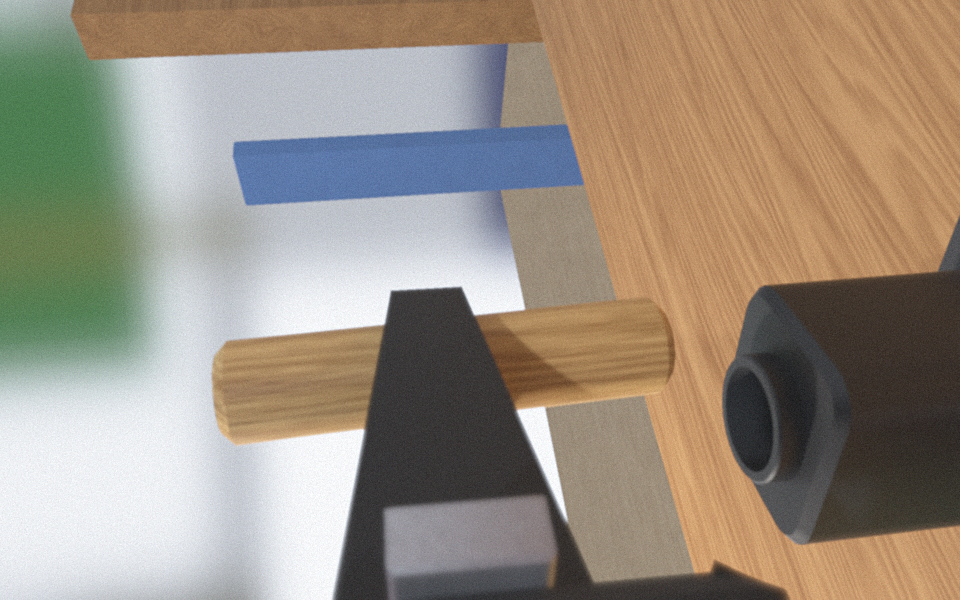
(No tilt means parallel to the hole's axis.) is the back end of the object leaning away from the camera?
no

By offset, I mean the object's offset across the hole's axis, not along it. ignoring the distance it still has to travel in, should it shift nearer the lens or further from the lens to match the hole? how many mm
nearer the lens, 9 mm

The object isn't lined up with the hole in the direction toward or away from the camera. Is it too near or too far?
Too far

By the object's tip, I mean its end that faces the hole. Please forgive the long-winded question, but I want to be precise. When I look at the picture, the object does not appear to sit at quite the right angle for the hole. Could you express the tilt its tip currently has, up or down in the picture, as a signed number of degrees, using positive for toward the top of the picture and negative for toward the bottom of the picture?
+2°

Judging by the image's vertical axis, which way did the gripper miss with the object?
Up
